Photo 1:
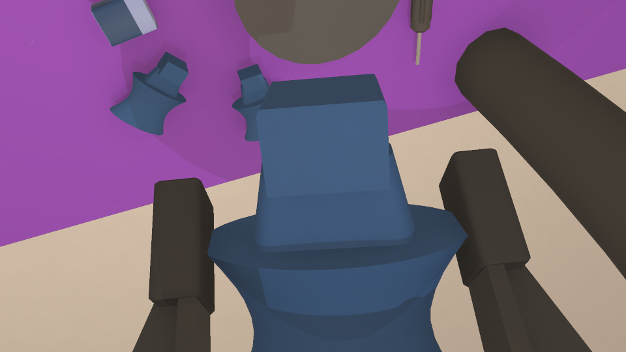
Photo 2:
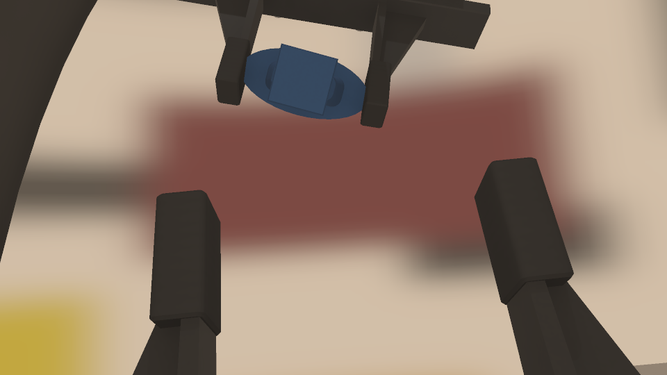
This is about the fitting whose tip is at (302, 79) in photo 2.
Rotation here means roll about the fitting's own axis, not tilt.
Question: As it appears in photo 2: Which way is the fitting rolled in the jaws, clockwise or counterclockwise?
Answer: clockwise
